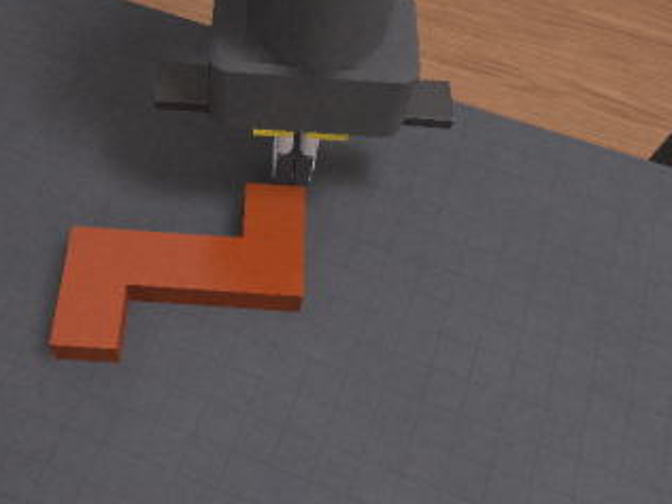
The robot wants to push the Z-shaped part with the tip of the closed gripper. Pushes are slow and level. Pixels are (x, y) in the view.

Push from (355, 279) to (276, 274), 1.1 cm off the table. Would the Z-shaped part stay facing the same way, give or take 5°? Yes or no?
Yes
